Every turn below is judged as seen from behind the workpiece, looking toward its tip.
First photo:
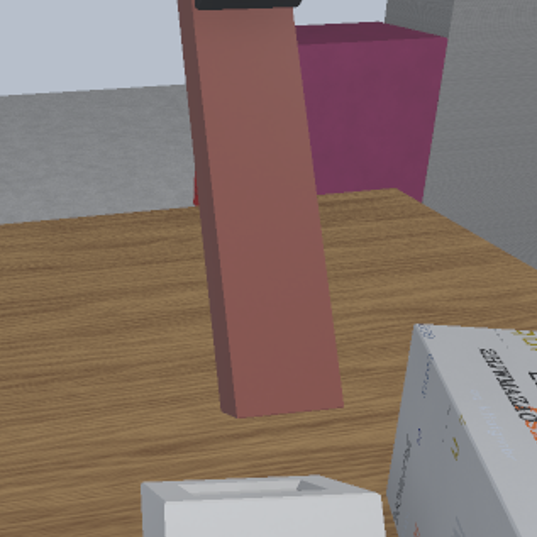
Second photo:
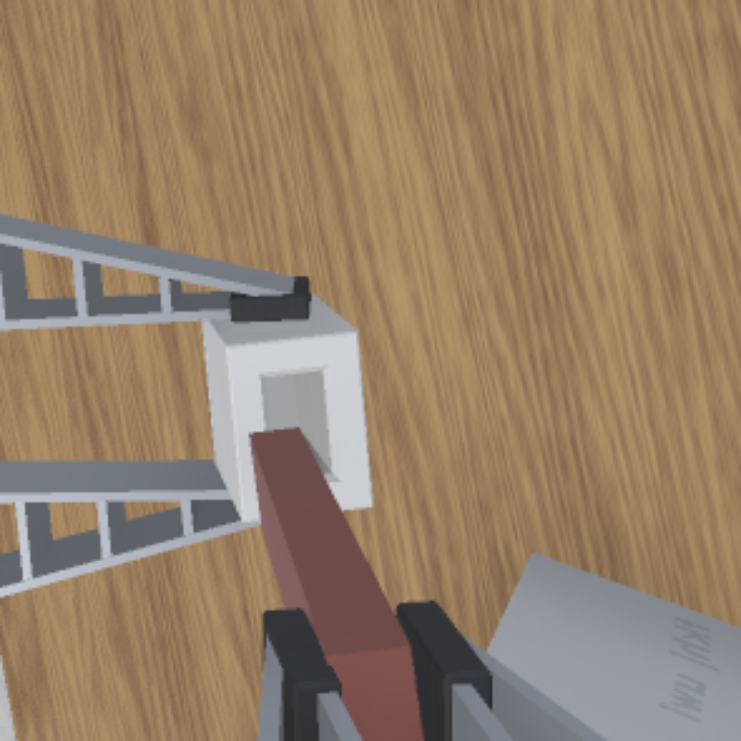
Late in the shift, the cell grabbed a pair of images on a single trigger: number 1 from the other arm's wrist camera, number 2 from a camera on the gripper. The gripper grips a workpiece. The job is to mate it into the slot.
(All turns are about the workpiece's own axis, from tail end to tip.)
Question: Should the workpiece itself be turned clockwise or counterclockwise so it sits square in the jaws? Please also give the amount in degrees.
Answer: 6° clockwise
